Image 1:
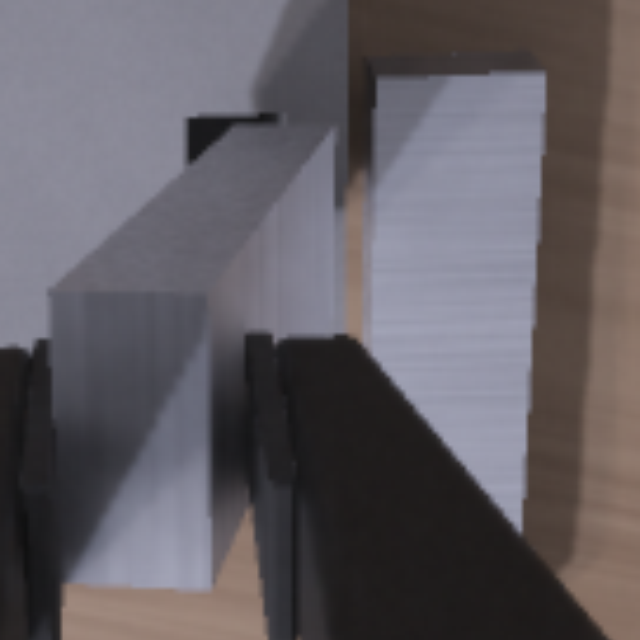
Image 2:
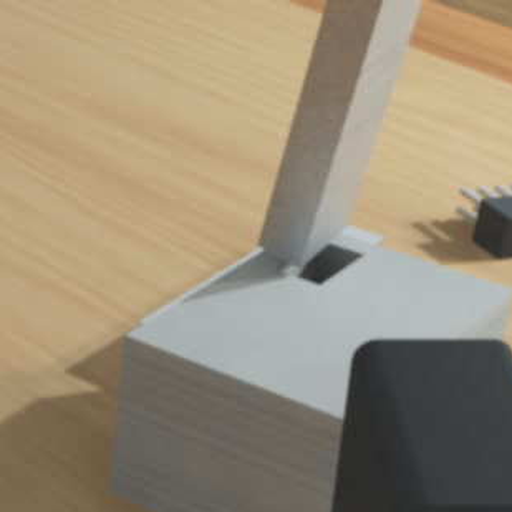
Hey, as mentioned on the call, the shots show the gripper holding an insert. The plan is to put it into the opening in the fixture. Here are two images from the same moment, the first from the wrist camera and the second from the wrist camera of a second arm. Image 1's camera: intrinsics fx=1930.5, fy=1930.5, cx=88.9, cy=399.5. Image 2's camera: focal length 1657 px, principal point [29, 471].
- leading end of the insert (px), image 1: [285, 219]
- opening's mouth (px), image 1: [237, 206]
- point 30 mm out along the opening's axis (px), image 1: [256, 321]
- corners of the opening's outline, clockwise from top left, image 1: [184, 116], [287, 113], [287, 293], [189, 296]
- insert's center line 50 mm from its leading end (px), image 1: [201, 340]
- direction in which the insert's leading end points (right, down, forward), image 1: [0.22, -0.26, 0.94]
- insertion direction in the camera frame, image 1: [0.02, -0.41, 0.91]
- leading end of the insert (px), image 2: [302, 235]
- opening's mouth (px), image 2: [320, 262]
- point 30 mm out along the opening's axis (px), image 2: [346, 110]
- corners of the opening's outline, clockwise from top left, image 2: [273, 269], [320, 239], [365, 254], [320, 285]
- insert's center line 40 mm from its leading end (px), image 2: [359, 53]
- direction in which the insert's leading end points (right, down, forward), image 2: [-0.12, 0.69, 0.72]
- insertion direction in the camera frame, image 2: [-0.06, 0.84, 0.53]
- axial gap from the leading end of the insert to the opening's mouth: 4.0 mm
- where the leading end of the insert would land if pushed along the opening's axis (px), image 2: [299, 255]
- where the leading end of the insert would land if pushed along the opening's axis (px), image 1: [282, 205]
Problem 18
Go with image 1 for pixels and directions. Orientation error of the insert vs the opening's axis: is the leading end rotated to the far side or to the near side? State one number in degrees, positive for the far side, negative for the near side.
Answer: +11
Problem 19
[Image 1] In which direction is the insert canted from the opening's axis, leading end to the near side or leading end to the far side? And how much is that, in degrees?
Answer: far side, 11 deg
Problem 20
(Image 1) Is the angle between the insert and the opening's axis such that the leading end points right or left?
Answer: right
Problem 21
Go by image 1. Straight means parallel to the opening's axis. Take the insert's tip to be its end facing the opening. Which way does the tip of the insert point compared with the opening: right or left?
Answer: Right
